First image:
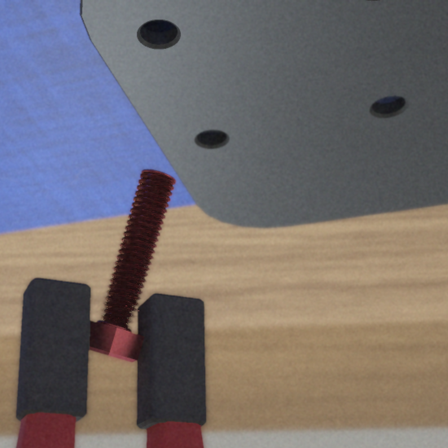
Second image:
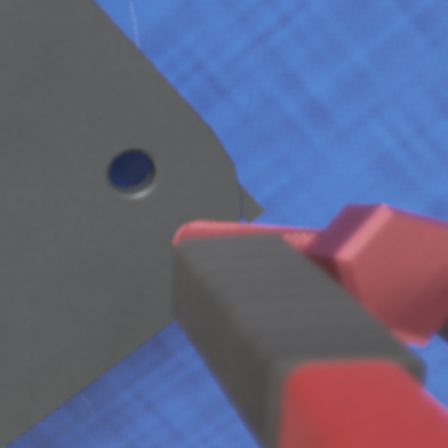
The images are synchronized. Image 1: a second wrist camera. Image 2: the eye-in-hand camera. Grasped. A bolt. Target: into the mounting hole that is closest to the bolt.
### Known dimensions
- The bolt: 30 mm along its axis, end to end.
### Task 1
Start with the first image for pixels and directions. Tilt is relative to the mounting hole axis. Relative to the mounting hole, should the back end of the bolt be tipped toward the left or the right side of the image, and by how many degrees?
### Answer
Toward the right side, 16.2 degrees
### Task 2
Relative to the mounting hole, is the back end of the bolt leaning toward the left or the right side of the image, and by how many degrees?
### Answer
Toward the left side, 16.2 degrees
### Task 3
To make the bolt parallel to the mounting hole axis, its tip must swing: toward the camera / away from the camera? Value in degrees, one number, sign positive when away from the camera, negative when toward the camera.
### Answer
14.4
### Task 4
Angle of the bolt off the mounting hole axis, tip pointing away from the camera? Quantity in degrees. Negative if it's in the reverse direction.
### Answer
-14.4
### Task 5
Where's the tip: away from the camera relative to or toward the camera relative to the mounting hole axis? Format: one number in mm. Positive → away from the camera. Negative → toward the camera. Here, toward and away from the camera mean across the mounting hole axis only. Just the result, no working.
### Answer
1
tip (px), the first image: (159, 175)
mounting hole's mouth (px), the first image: (158, 34)
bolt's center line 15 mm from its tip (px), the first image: (132, 265)
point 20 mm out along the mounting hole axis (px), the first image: (158, 138)
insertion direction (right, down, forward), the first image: [0.00, -0.95, 0.32]
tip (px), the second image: (197, 247)
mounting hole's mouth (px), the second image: (133, 174)
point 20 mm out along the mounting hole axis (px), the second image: (180, 229)
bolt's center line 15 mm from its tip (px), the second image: (284, 259)
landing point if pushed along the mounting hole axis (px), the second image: (131, 170)
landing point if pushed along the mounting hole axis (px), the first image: (159, 37)
